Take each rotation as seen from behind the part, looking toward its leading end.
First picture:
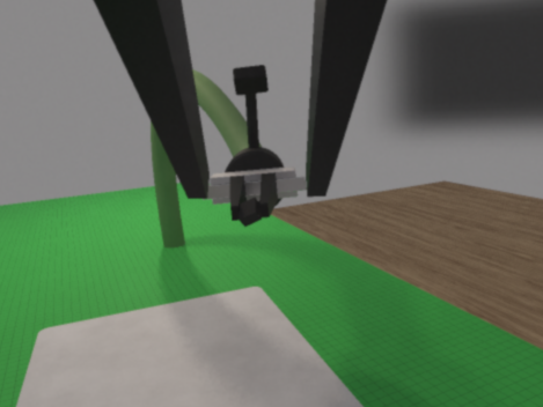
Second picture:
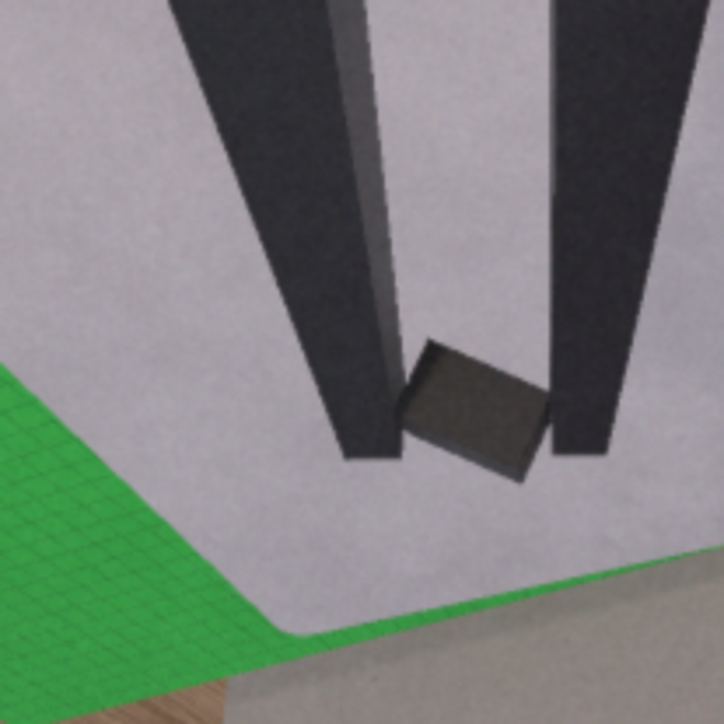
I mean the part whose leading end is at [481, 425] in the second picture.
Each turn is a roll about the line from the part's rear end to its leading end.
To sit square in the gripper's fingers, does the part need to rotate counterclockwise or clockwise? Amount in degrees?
counterclockwise, 25 degrees
